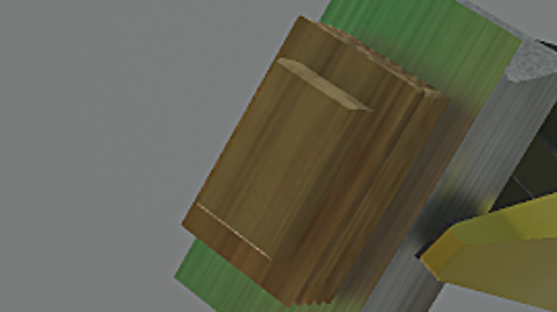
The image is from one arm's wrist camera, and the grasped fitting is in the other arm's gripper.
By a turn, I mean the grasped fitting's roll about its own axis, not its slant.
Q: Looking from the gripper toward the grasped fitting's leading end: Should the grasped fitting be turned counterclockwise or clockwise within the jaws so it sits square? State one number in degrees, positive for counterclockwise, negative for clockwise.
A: 14
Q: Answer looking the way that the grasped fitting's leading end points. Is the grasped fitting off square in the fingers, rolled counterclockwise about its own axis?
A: no
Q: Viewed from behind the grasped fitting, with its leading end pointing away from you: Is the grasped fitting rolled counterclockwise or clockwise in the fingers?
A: clockwise
